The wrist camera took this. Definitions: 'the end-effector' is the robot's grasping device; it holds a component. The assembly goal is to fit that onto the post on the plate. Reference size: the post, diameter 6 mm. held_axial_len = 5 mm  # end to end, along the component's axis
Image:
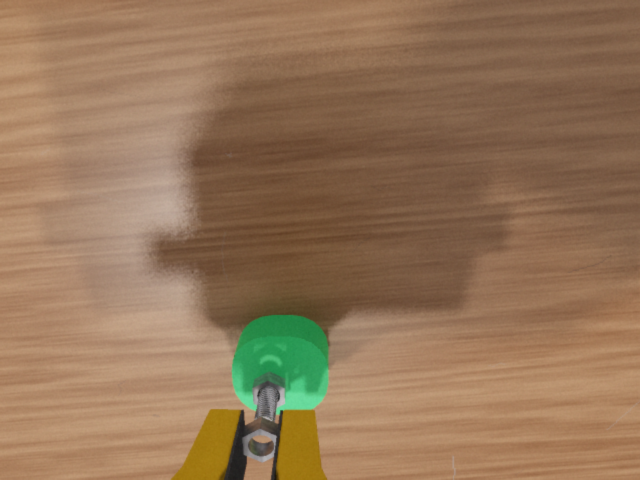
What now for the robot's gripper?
It's lined up and straight, so slide it straight on.
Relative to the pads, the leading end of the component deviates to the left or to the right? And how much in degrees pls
1° left
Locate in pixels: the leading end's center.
(263, 432)
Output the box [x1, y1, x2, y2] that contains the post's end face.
[253, 416, 274, 433]
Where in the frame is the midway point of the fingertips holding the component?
(263, 436)
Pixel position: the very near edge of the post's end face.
(265, 416)
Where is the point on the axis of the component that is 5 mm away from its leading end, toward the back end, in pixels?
(261, 445)
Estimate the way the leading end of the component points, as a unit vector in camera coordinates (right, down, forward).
[-0.01, -0.35, 0.94]
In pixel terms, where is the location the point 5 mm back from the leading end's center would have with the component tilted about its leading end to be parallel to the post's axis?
(260, 445)
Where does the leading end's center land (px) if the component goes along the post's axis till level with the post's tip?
(264, 425)
